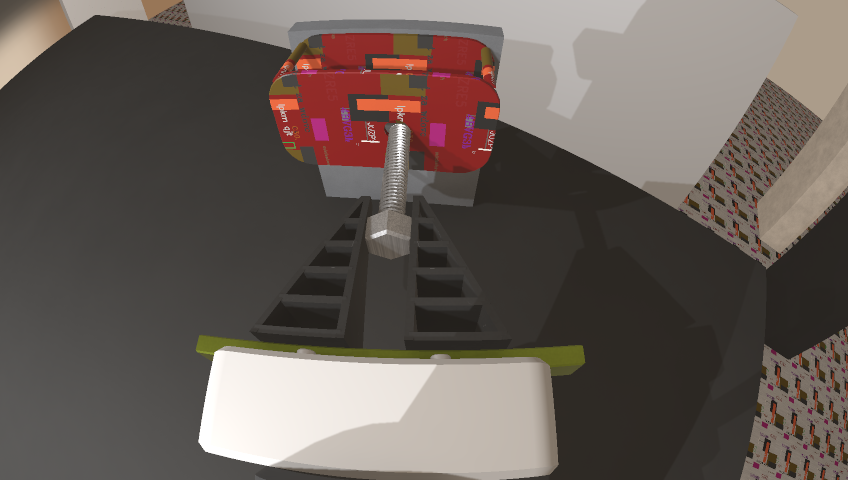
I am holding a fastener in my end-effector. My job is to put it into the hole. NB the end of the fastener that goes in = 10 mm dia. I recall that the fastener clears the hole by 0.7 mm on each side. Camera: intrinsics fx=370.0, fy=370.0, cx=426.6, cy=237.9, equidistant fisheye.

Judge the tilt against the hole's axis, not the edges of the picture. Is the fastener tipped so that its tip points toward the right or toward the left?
Its tip points toward the left.
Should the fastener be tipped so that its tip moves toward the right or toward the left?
Its tip should move toward the right.
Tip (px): (399, 131)
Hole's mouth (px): (396, 130)
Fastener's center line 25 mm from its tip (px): (396, 169)
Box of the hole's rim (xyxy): [384, 120, 409, 139]
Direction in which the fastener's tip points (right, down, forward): [0.01, -0.82, 0.57]
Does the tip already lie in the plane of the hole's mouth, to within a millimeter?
Yes
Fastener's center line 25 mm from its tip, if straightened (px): (392, 170)
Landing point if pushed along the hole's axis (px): (400, 130)
